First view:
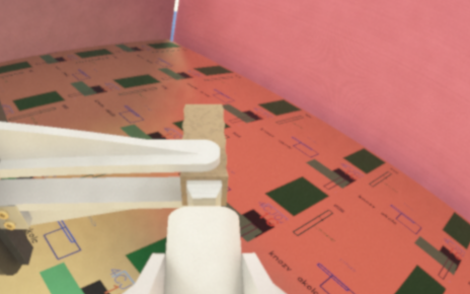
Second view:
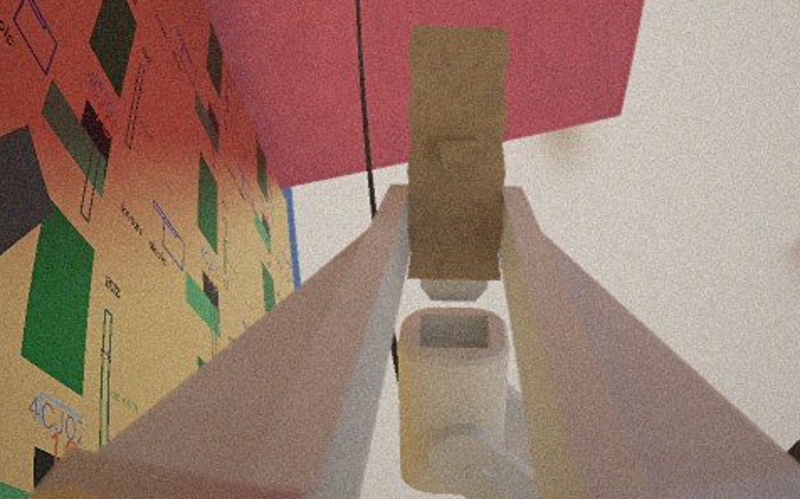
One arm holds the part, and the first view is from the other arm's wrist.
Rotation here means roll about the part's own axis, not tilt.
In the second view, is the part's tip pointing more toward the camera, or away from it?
Away
